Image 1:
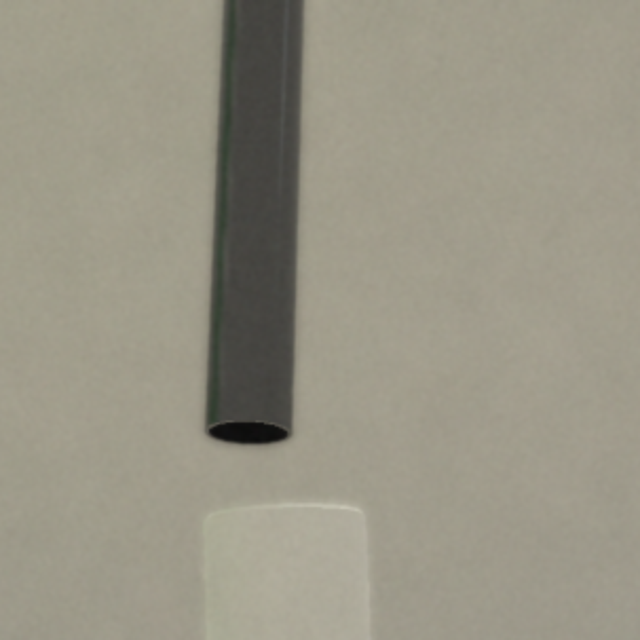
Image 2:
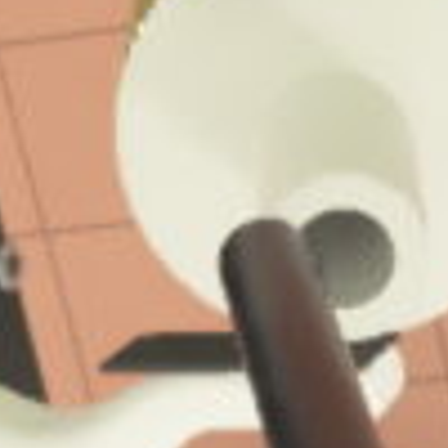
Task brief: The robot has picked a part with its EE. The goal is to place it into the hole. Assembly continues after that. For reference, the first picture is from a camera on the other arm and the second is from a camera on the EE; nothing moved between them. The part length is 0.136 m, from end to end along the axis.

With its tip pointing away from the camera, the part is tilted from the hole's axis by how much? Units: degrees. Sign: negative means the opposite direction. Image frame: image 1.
-6
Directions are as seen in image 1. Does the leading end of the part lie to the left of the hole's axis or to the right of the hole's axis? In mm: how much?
2.7 mm left
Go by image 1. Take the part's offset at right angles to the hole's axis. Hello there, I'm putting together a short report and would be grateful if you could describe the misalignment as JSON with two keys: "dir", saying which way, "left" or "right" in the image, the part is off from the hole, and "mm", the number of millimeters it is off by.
{"dir": "left", "mm": 2.7}
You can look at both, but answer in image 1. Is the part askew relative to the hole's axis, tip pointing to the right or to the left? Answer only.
left
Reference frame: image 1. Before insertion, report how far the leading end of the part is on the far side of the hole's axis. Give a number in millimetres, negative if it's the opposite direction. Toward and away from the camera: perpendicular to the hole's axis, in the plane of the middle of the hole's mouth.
-5.4
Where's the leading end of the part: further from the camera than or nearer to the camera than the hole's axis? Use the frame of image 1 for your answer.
nearer
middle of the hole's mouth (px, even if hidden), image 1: [284, 514]
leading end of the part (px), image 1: [248, 433]
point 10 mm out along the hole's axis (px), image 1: [280, 395]
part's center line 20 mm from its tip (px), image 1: [256, 200]
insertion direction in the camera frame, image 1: [0.03, 0.99, -0.14]
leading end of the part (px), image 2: [265, 263]
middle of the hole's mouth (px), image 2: [343, 258]
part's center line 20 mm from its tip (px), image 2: [297, 362]
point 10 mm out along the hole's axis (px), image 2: [345, 300]
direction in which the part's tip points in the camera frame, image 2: [-0.17, -0.43, 0.89]
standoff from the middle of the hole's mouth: 5.8 mm
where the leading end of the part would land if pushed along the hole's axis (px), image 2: [265, 239]
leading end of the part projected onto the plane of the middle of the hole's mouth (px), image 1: [250, 505]
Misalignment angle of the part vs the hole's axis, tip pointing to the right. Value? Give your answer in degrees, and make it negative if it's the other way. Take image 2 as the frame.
-6
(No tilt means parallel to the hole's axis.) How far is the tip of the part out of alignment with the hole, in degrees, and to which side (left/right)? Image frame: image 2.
6 degrees, left
